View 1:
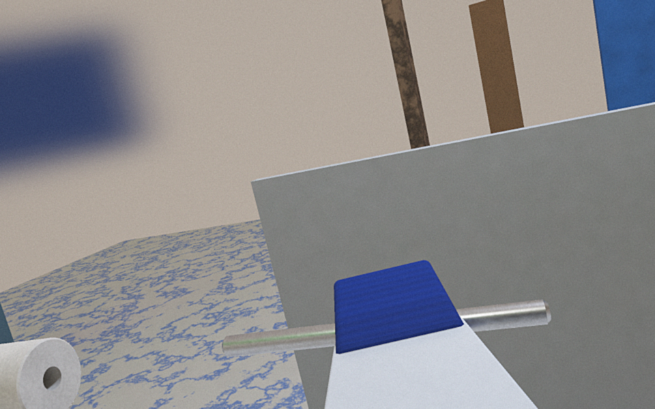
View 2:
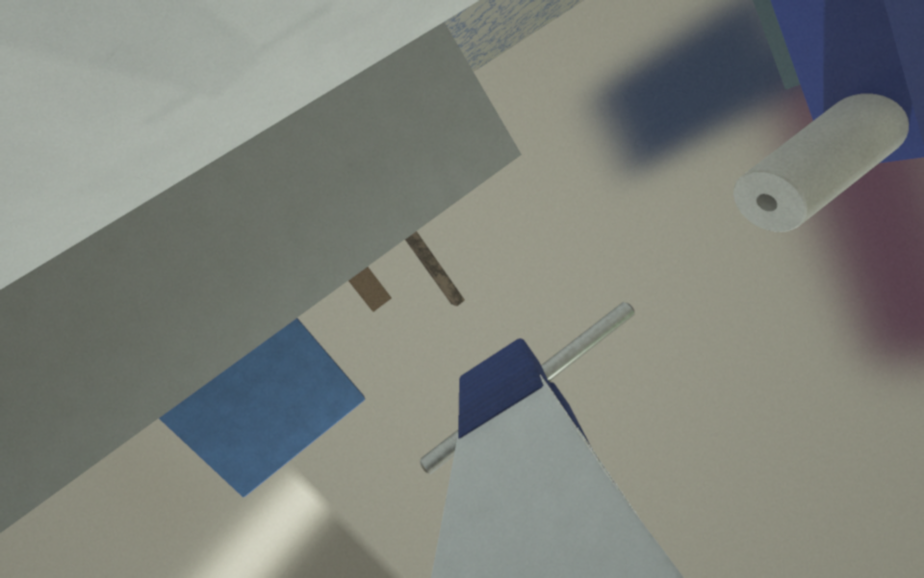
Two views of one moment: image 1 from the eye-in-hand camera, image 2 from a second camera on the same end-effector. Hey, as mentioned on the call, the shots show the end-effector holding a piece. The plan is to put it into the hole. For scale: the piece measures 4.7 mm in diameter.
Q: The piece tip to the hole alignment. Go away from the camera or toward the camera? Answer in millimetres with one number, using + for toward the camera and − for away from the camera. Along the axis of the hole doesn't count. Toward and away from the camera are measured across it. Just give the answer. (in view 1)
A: 2.4

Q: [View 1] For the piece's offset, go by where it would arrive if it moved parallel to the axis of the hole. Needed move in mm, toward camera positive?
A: 2.4 mm

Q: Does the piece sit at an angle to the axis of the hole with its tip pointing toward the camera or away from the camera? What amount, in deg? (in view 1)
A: 0 degrees

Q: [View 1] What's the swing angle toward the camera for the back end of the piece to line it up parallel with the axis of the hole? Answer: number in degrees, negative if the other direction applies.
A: 0
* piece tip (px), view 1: [225, 346]
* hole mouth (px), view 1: [52, 378]
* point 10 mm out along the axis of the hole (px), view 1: [86, 374]
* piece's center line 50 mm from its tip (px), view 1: [451, 321]
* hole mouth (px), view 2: [766, 202]
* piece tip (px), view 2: [630, 307]
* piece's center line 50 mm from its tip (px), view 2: [480, 423]
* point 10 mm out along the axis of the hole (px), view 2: [738, 224]
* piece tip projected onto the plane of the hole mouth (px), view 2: [756, 208]
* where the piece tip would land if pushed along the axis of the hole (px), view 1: [60, 364]
